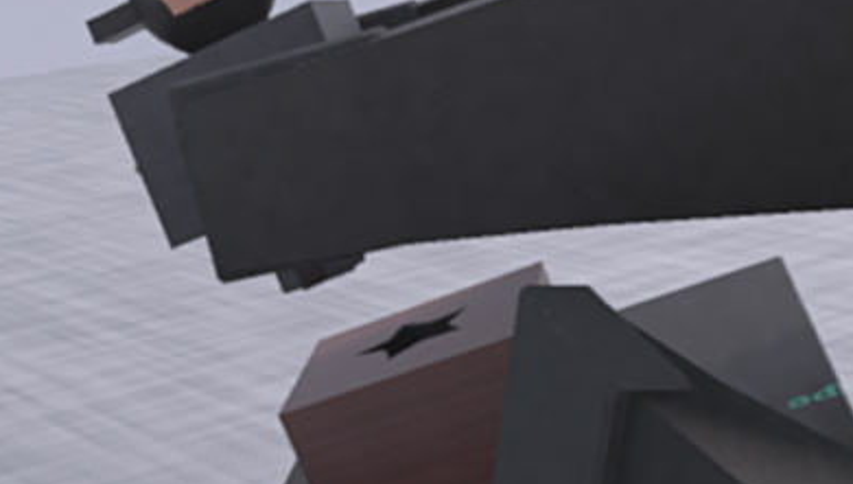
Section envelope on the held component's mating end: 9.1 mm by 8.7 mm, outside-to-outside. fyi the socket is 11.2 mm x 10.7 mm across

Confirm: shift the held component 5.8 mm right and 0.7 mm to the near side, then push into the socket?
Not yet. Swing the held component's tail end 5 deg to the near side, pivoting on its tip. Then make that move, and guide it straight in.
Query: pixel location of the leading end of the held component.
(326, 278)
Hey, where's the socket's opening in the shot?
(414, 335)
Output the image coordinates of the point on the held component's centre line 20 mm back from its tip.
(251, 95)
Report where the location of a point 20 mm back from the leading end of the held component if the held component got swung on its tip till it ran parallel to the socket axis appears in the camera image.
(247, 96)
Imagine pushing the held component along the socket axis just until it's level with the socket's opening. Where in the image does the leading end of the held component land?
(359, 355)
